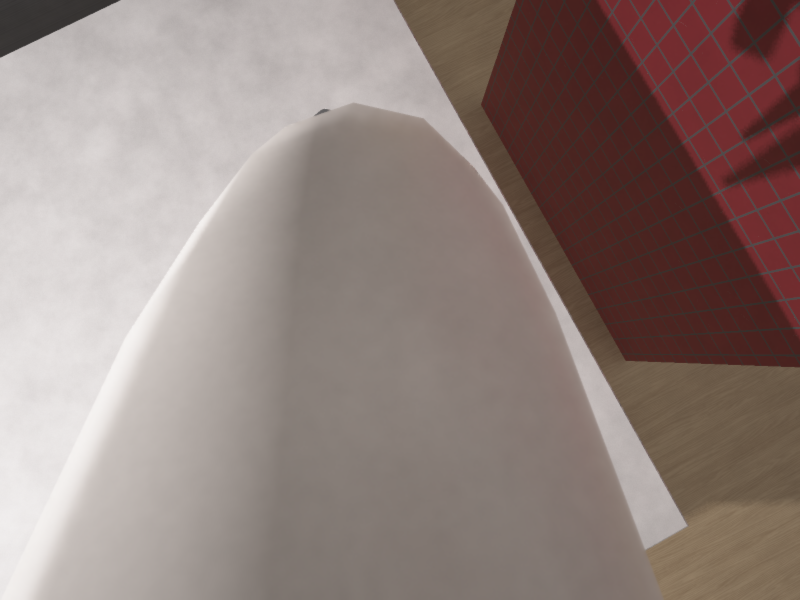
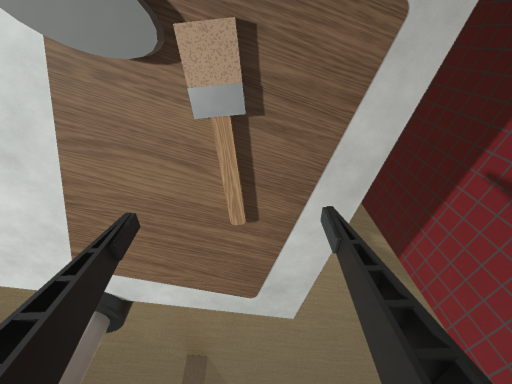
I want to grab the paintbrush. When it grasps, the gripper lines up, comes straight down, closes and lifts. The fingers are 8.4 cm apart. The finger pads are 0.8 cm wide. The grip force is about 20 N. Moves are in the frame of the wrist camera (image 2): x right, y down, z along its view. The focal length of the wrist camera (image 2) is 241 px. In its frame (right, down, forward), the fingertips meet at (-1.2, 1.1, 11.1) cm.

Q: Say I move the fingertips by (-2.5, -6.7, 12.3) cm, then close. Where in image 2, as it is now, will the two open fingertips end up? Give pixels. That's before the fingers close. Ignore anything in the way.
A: (174, 135) and (260, 133)

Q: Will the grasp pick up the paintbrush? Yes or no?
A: Yes

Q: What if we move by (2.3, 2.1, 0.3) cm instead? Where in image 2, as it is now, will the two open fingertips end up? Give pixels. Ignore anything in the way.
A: (191, 264) and (369, 258)

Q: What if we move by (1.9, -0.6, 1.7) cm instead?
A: (190, 203) and (348, 198)

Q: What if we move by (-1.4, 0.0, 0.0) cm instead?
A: (107, 219) and (290, 213)

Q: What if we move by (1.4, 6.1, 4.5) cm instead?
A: (194, 305) and (323, 301)

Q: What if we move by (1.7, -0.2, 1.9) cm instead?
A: (186, 212) and (342, 207)

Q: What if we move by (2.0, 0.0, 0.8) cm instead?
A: (188, 217) and (357, 212)

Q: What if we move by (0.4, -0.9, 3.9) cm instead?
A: (176, 197) and (310, 193)
